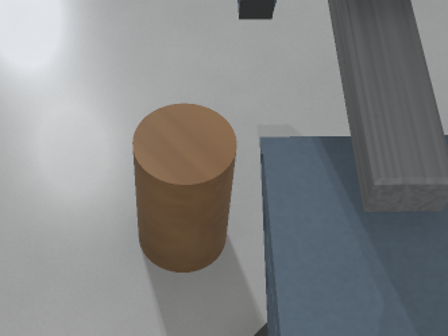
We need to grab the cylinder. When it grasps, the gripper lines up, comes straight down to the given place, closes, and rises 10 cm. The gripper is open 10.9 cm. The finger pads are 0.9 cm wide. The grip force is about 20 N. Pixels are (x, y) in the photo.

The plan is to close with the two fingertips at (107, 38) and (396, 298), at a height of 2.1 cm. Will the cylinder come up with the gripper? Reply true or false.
false
